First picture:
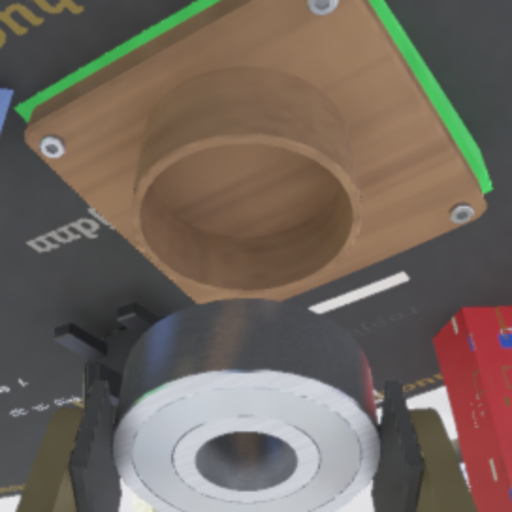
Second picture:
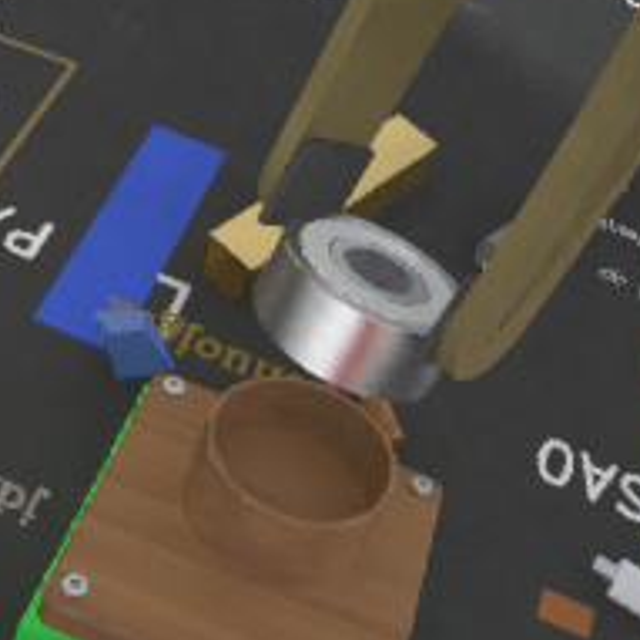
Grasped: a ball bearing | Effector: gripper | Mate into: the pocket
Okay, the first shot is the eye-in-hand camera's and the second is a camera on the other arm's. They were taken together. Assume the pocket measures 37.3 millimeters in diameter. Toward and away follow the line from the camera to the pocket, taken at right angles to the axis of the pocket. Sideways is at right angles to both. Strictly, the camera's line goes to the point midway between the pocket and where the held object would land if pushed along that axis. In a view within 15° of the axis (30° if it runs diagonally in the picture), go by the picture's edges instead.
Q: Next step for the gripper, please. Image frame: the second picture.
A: Swing the ball bearing's back end 5.4 degrees left and 10.6 degrees to the near side, pivoting on its leading end. Shift the ball bearing 0.0012 m right and 0.0025 m to the far side. Then push it straight in.
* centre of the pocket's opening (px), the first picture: (246, 224)
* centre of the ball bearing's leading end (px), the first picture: (247, 390)
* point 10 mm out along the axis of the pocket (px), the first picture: (246, 267)
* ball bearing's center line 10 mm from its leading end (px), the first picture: (246, 440)
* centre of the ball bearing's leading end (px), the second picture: (345, 333)
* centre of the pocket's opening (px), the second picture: (303, 447)
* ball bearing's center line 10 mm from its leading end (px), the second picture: (369, 289)
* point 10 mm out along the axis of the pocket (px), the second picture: (318, 413)
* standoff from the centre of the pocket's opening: 0.0322 m
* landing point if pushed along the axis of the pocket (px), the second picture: (294, 453)
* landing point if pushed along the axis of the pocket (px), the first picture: (247, 234)
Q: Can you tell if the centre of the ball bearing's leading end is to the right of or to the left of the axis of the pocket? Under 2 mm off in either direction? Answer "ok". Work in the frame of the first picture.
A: ok
